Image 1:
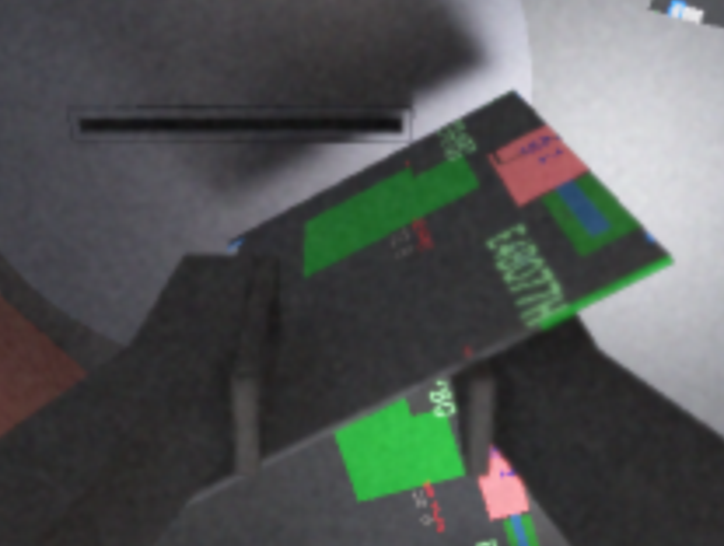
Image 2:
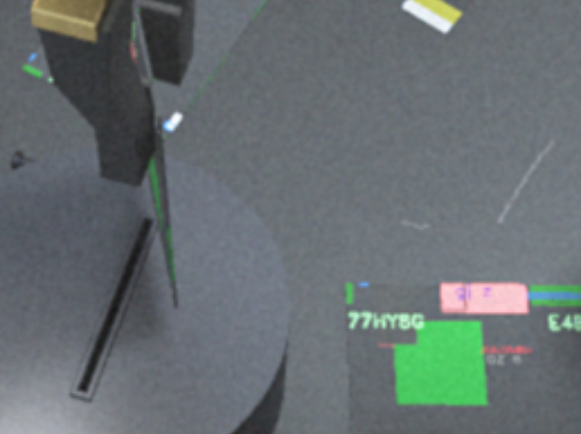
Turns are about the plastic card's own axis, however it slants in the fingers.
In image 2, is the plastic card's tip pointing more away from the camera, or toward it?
Away
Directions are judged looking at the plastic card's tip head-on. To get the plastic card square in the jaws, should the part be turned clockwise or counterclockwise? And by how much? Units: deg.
28° counterclockwise
